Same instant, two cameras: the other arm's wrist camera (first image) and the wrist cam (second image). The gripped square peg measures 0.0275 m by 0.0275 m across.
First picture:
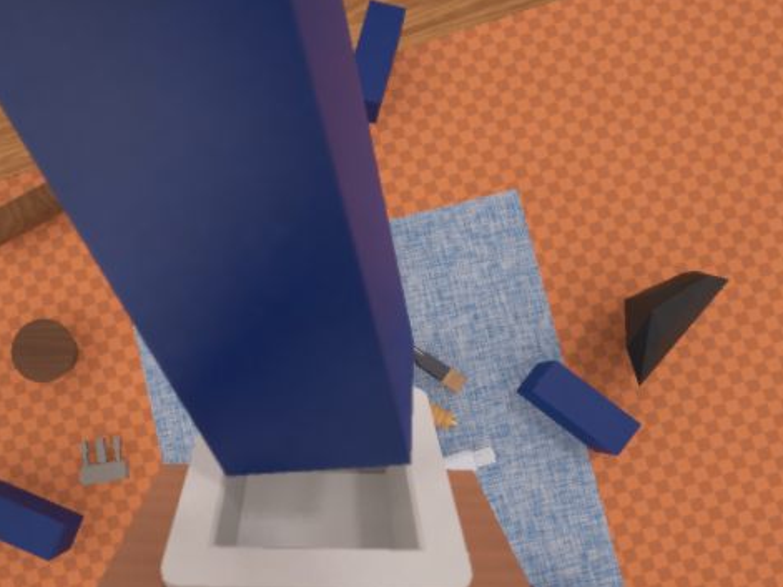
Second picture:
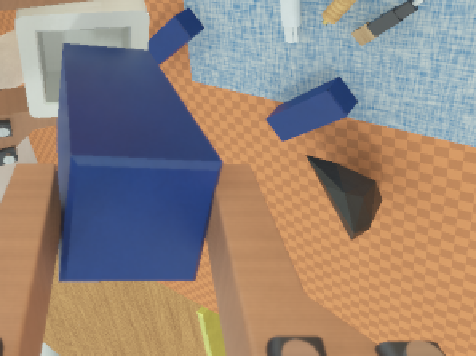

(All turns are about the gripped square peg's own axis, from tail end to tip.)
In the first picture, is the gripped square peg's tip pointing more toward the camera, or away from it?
Away

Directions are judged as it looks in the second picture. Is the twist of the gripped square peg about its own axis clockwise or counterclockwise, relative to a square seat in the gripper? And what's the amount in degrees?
7° clockwise

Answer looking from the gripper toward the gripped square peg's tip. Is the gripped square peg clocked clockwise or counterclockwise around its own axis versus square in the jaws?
Clockwise

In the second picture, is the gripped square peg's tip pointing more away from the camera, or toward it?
Away
